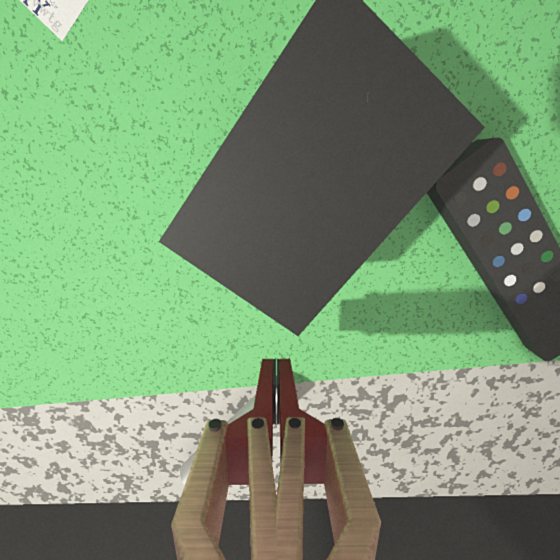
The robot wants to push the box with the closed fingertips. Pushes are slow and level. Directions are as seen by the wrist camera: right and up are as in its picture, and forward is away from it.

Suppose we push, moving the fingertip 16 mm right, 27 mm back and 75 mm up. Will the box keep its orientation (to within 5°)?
No
